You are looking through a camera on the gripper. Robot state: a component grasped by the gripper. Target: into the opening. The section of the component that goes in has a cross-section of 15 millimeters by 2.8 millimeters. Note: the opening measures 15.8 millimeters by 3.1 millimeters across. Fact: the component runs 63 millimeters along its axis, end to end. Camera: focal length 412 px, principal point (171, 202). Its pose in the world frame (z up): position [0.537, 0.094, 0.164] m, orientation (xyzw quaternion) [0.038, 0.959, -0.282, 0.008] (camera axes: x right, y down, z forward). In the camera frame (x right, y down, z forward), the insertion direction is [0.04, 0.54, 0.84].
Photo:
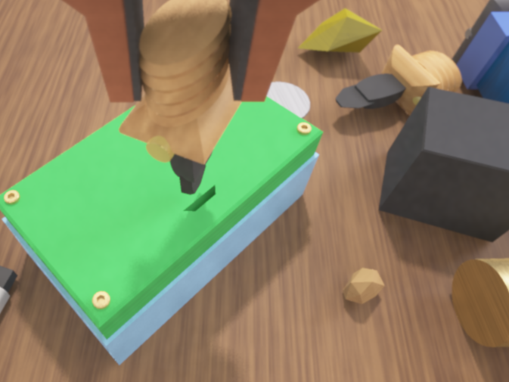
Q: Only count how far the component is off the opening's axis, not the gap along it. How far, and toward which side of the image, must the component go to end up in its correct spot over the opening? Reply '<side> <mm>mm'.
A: right 2.3mm
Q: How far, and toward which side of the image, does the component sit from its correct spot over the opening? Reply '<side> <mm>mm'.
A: left 2.3mm
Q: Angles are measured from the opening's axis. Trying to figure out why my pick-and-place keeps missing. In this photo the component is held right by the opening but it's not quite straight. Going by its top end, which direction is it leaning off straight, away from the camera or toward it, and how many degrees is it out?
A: Toward the camera, 2°
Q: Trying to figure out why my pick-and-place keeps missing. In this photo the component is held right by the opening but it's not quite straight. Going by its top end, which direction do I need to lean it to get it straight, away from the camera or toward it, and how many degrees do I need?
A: Away from the camera, 2°
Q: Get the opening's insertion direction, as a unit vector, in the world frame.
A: [0.00, 0.00, -1.00]
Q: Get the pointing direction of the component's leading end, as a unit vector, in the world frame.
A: [-0.06, -0.02, -1.00]
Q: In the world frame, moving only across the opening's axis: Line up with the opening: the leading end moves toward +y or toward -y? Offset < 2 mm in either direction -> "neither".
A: +y
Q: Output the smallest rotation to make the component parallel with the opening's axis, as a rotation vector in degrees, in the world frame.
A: [1, -3, 0]
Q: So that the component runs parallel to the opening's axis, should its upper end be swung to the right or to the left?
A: Right
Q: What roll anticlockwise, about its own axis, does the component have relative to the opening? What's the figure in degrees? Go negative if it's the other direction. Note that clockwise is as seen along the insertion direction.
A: 19
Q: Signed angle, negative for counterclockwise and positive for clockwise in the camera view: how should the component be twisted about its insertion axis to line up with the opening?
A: 19°
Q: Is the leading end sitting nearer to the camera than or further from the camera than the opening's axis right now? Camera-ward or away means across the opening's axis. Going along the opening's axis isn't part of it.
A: Further
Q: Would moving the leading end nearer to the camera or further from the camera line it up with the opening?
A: Nearer
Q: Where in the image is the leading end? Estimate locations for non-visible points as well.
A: (196, 188)
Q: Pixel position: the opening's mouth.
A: (202, 200)
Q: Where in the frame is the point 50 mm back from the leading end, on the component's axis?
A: (188, 73)
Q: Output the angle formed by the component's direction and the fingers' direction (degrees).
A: 6 degrees
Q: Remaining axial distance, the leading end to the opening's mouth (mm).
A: 4.0 mm
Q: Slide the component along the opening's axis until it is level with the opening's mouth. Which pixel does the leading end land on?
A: (196, 194)
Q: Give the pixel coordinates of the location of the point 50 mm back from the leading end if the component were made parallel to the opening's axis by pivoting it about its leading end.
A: (199, 68)
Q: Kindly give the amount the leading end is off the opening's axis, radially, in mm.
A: 3.1 mm
